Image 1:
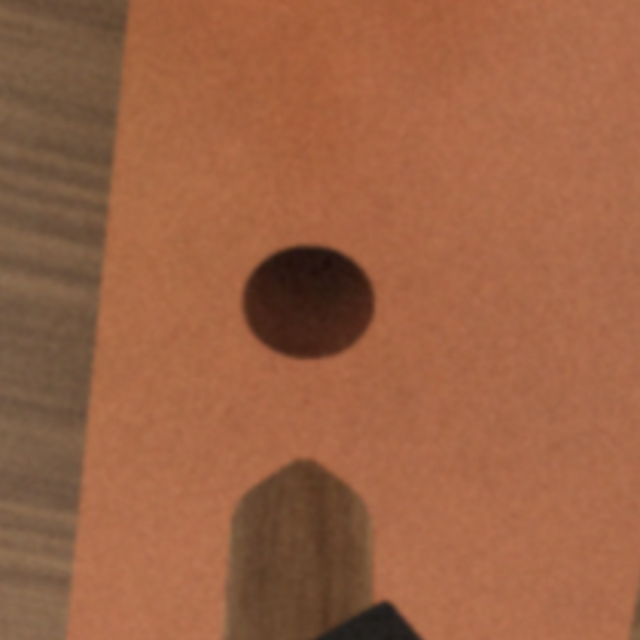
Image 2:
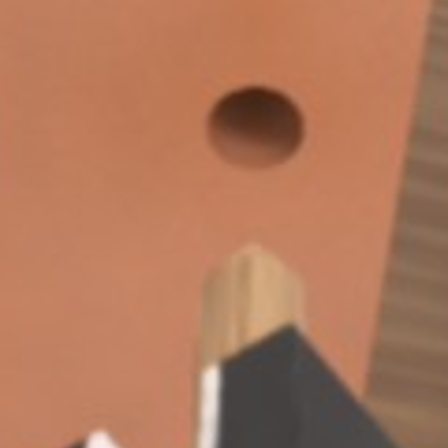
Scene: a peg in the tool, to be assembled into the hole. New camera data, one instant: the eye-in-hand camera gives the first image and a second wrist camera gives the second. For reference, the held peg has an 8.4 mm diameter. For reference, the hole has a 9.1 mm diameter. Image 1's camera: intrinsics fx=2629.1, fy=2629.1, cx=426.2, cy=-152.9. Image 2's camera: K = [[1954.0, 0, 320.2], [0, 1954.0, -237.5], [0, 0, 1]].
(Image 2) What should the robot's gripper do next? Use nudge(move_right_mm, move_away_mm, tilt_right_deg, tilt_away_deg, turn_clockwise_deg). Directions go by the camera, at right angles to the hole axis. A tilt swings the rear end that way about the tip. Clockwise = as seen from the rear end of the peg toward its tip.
nudge(0.1, 0.1, 0, 0, 0)
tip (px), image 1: (303, 479)
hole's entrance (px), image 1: (308, 302)
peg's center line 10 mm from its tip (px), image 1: (299, 584)
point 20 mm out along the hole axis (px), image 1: (302, 480)
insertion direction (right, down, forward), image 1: [-0.02, -0.38, 0.93]
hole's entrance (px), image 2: (255, 128)
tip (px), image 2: (252, 260)
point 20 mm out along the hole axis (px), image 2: (253, 262)
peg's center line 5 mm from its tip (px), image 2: (251, 298)
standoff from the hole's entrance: 2.0 cm
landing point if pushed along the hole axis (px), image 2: (254, 127)
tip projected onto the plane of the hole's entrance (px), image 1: (309, 303)
